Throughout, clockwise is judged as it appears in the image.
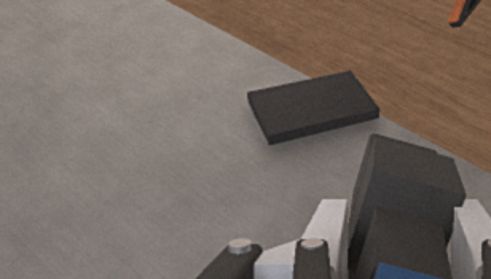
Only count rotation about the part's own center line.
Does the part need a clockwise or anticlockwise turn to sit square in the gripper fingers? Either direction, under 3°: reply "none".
Anticlockwise
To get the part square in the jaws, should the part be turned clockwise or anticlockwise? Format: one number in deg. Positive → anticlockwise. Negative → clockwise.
16
